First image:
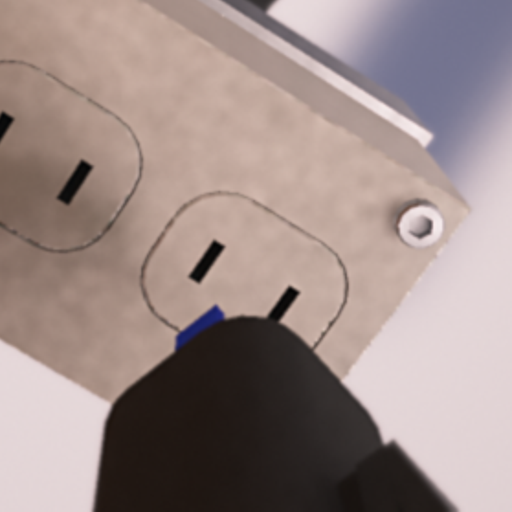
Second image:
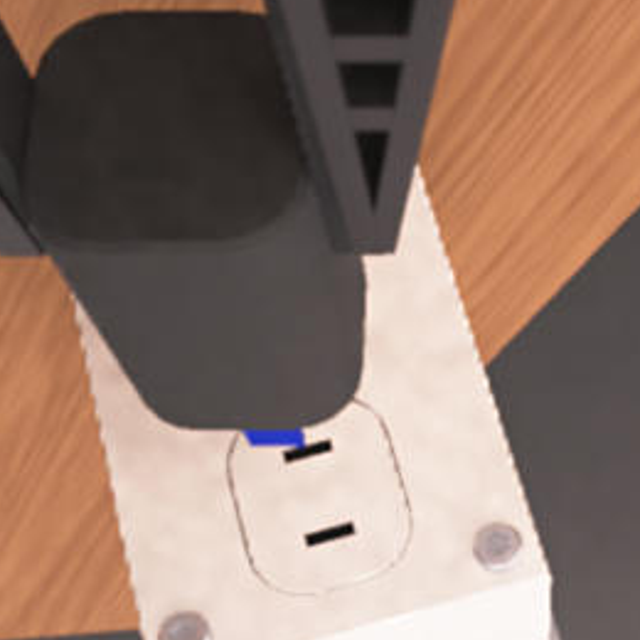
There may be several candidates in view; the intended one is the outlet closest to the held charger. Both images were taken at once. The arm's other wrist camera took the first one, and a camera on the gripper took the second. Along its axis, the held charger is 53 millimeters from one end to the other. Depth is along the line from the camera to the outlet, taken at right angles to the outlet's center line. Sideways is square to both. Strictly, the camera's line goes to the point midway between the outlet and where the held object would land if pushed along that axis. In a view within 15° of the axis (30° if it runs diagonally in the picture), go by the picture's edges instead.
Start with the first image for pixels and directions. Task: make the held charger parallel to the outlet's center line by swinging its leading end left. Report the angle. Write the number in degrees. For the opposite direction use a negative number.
0

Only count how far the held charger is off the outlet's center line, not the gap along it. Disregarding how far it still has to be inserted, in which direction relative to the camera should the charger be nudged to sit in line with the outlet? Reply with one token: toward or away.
away
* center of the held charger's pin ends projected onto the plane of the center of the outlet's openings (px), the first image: [225, 273]
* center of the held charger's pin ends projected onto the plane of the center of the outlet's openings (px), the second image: [312, 472]
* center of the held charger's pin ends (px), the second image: [281, 393]
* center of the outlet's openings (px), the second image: [318, 492]
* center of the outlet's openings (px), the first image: [244, 284]

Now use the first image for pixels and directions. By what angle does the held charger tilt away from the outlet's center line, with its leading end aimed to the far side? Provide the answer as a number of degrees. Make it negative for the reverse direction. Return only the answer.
0
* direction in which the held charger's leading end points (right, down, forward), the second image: [-0.03, 0.37, 0.93]

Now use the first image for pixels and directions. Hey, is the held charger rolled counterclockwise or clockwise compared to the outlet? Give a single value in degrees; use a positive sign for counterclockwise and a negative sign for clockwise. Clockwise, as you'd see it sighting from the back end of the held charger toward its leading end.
-16

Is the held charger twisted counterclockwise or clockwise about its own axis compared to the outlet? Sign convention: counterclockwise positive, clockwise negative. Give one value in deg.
-16
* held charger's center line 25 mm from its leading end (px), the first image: [247, 495]
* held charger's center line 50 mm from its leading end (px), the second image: [176, 141]
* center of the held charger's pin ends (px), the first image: [234, 360]

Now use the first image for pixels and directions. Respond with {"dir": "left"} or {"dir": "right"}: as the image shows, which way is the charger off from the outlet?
{"dir": "left"}

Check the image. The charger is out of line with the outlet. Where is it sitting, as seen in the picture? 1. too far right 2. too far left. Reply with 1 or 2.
2
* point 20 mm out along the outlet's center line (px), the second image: [294, 431]

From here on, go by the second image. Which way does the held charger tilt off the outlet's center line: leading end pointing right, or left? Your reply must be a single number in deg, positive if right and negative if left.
1
